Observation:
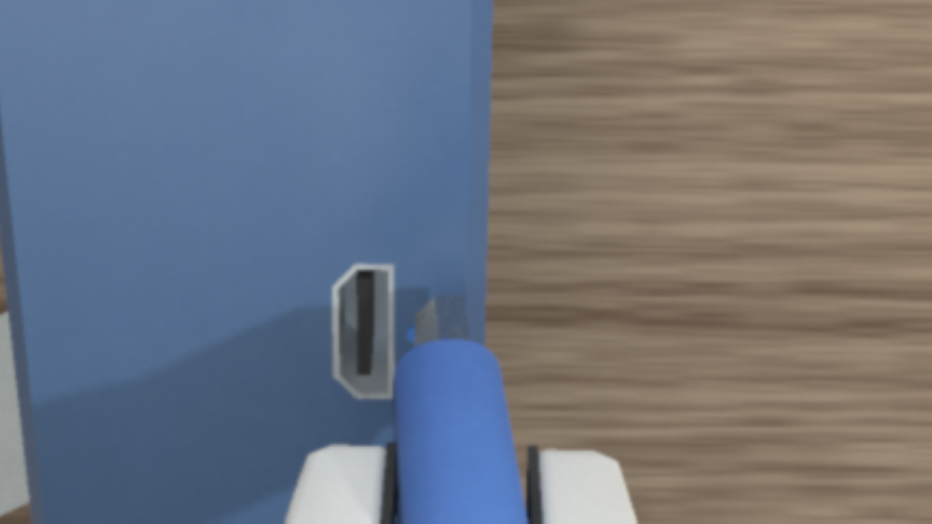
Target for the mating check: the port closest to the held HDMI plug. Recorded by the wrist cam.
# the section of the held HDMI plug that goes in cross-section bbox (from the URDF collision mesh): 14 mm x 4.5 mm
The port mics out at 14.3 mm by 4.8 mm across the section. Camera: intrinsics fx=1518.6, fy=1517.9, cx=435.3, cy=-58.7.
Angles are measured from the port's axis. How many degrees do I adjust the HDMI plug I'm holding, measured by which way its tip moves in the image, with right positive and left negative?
5°
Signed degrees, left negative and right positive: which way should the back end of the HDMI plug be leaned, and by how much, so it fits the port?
-5°
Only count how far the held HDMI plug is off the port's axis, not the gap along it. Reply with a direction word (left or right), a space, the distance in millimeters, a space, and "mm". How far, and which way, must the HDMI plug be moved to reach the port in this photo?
left 7.2 mm
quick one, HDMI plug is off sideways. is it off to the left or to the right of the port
to the right
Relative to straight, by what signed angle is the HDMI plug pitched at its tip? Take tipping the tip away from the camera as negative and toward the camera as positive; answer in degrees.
+2°
